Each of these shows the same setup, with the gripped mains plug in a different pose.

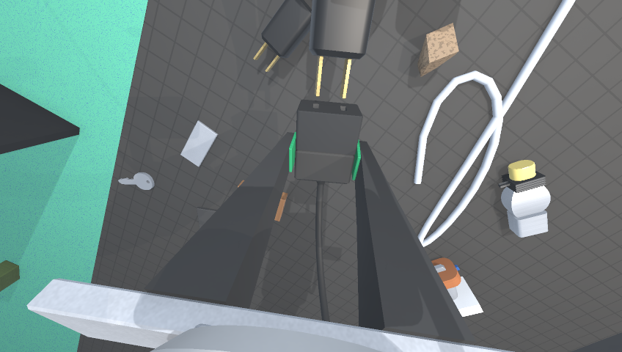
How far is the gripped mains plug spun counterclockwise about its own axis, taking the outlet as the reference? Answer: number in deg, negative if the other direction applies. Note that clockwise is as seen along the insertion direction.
8.1
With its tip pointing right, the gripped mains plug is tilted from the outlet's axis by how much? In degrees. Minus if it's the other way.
-0.3
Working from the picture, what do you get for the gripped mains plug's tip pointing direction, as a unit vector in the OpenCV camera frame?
[-0.09, 0.87, 0.48]

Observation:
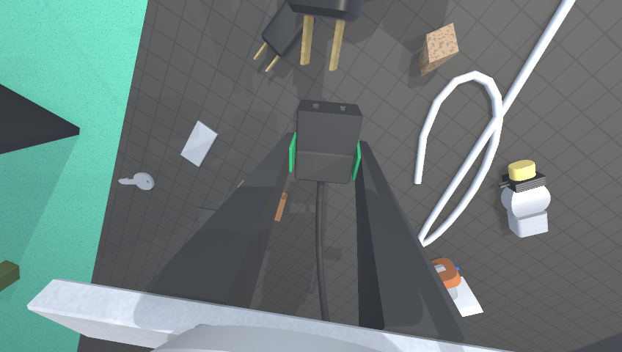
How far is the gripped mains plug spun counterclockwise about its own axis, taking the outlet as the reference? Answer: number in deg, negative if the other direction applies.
-18.7
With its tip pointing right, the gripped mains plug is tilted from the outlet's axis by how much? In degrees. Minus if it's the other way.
-2.9
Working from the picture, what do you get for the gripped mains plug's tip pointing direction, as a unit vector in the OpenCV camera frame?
[-0.12, 0.81, 0.57]

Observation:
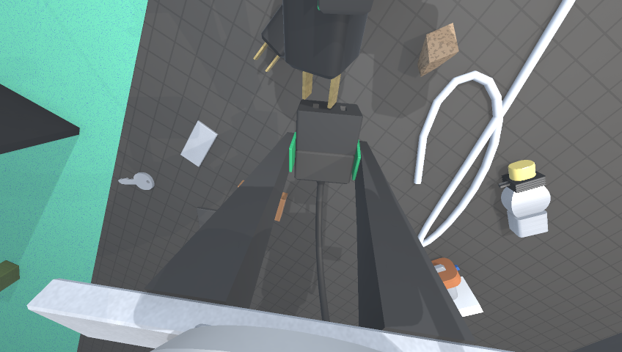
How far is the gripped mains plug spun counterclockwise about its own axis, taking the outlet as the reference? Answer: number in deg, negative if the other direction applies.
-24.1
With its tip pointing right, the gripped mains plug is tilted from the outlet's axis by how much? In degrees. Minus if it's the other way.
-0.6
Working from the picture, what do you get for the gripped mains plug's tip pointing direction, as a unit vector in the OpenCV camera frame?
[-0.05, 0.62, 0.78]

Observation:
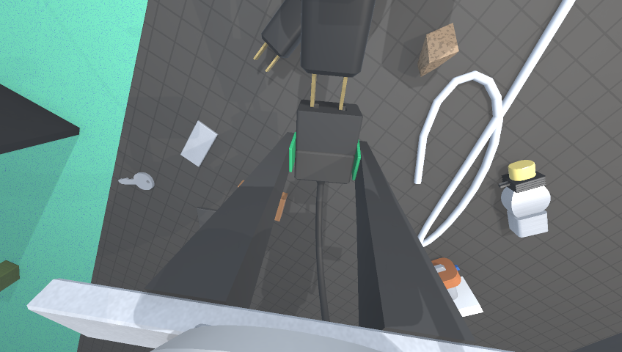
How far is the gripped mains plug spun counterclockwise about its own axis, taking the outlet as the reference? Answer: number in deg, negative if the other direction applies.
-2.3
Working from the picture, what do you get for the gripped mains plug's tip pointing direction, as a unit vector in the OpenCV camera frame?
[-0.05, 0.71, 0.70]

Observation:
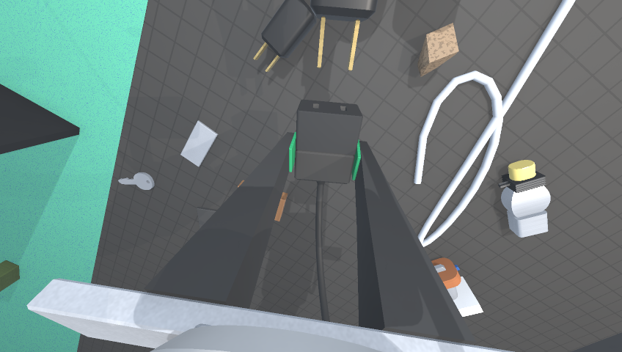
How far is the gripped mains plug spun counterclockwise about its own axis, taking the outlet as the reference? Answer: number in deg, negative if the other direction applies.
0.0
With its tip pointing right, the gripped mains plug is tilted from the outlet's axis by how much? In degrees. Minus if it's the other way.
0.0
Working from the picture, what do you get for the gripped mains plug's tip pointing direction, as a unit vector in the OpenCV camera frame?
[-0.07, 0.84, 0.54]

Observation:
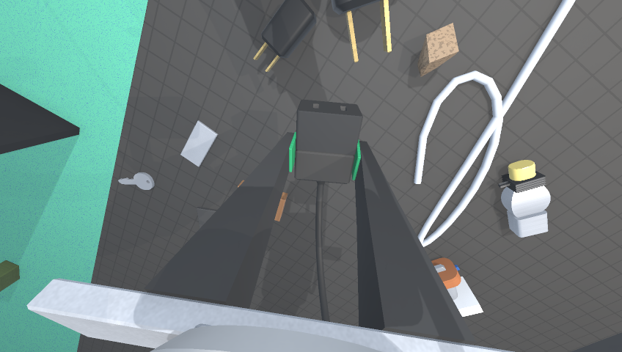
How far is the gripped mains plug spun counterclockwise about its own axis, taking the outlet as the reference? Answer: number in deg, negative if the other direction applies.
0.9
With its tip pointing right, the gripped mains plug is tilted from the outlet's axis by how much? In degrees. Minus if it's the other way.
19.6
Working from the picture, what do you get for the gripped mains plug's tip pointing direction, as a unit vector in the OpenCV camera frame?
[0.27, 0.80, 0.53]

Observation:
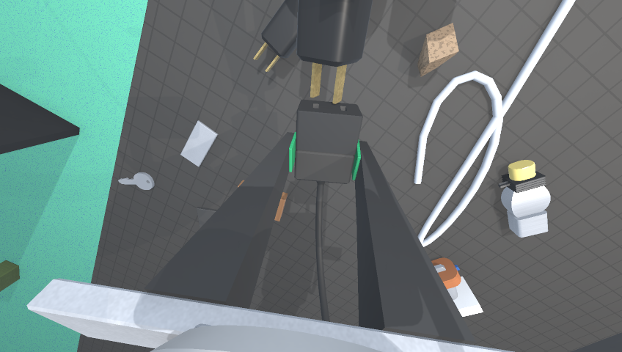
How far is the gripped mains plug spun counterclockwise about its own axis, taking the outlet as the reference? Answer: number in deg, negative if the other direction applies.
-30.1
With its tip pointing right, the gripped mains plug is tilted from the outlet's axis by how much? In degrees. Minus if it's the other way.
-0.2
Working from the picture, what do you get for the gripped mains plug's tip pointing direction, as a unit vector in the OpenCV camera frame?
[-0.07, 0.81, 0.59]

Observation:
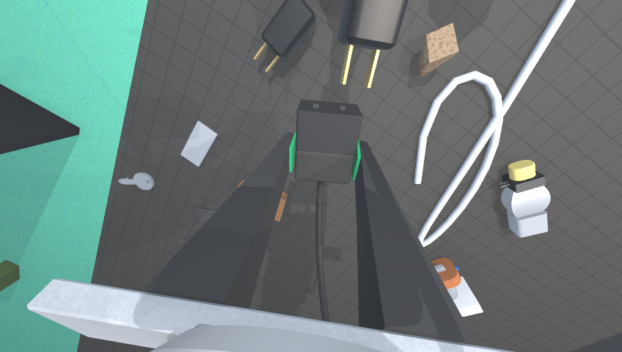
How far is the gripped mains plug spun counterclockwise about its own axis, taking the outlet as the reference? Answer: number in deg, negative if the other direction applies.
8.5
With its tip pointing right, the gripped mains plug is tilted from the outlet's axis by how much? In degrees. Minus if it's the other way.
-3.1
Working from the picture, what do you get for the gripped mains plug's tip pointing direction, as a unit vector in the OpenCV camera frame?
[-0.14, 0.86, 0.48]
